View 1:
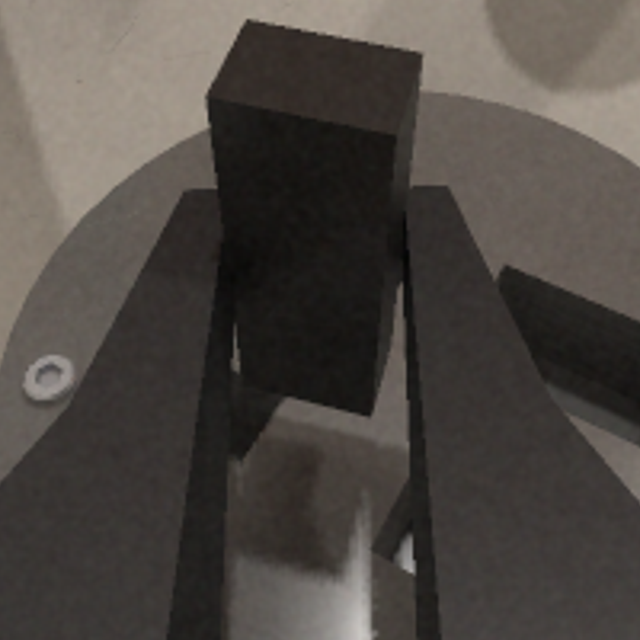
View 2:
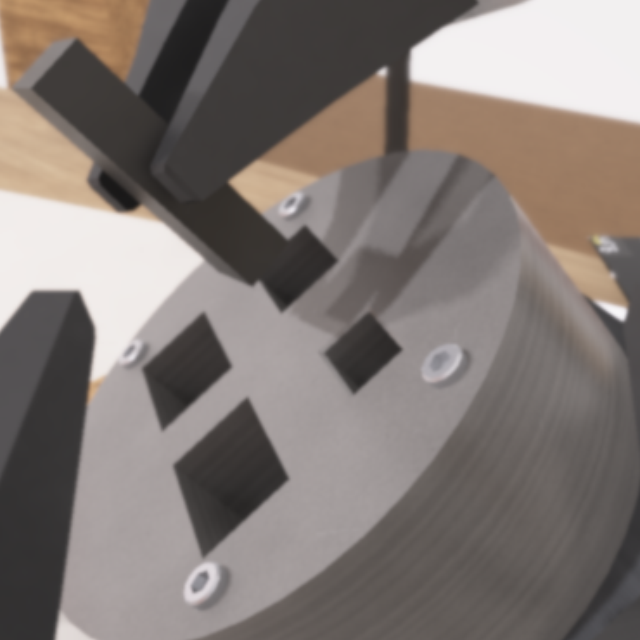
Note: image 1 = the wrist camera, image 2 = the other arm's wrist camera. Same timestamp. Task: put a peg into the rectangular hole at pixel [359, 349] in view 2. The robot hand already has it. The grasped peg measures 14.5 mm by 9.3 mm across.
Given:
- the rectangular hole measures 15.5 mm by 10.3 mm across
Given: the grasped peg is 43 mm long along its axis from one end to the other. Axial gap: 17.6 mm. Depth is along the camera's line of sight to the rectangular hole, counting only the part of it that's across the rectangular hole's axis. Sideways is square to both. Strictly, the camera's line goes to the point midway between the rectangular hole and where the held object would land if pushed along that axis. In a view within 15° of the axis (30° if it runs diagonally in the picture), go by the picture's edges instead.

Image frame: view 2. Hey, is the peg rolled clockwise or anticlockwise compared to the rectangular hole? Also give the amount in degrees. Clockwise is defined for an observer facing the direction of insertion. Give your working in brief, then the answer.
Across its leading end, its midline runs from [235, 279] to [270, 235]
Matched to the rectangular hole, that would run from [232, 277] to [273, 237]
So it's rolled about 14° anticlockwise
Final answer: 14° anticlockwise
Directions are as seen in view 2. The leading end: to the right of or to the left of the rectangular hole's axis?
Left
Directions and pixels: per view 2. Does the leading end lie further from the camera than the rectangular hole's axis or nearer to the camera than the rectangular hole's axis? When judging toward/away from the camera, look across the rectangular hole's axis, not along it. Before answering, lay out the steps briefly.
View 2: leading end at [253, 257], rectangular hole at [359, 349]
View 1: leading end at [318, 365], rectangular hole at [212, 399]
Let g be the gap along the axis, d the offset away from view 2's camera, and s the offset to the right in view 2
s ≈ -1.9 mm
In view 2 it looks 22.9 mm out along the axis: 0.84 g + 0.54 d = 22.9
In view 1 it looks 0.2 mm out along the axis: 0.47 g - 0.61 d - 0.63 s = 0.2
Solving: g = 17.5 mm, d = 15.1 mm
Final answer: Further
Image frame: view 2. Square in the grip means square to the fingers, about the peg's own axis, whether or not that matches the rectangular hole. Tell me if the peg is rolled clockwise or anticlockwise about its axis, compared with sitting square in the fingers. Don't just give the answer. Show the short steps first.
Across its leading end, its midline runs from [235, 279] to [270, 235]
Square in the fingers, that would run from [238, 279] to [267, 235]
So it's rolled about 15° clockwise
Final answer: Clockwise
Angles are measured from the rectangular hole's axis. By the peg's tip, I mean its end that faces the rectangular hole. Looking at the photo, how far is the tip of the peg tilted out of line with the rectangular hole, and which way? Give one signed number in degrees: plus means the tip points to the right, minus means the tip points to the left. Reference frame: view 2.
2°
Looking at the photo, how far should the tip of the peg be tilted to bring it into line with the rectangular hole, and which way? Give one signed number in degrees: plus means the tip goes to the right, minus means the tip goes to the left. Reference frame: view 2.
-2°
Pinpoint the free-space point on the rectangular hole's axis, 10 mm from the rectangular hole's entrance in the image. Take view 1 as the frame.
[201, 361]
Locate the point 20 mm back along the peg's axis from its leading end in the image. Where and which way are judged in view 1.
[317, 256]
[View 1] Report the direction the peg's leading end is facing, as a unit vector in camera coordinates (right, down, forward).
[-0.03, 0.63, 0.77]
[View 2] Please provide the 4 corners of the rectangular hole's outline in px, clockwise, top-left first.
[321, 350], [366, 308], [401, 347], [352, 393]
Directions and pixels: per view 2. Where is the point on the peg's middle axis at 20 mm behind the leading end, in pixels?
[162, 174]
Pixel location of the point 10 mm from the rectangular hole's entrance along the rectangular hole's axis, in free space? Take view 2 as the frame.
[321, 310]
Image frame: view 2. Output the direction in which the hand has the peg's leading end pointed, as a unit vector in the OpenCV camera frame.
[0.61, 0.59, 0.53]
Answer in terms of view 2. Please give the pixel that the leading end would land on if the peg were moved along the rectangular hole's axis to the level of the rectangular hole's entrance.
[318, 323]
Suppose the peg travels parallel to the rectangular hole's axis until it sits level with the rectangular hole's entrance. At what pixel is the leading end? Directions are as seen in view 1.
[323, 433]
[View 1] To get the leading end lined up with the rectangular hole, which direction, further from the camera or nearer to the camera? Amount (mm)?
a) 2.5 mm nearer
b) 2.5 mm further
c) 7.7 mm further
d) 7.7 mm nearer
c
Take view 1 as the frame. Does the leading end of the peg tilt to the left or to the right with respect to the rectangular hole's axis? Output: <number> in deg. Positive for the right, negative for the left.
-2
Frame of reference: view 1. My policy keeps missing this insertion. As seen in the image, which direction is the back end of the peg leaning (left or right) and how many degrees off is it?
Right, 2 degrees
